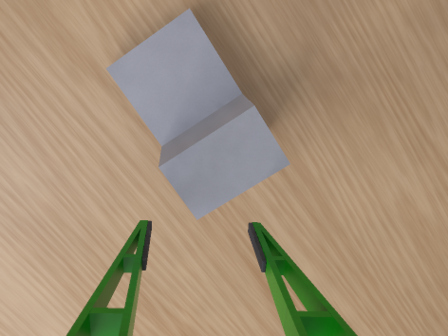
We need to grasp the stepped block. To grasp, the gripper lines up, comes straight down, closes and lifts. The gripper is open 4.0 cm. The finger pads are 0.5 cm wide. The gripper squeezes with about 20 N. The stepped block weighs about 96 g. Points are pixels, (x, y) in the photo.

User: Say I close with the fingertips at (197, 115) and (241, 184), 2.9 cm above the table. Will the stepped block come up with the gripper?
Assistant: Yes.
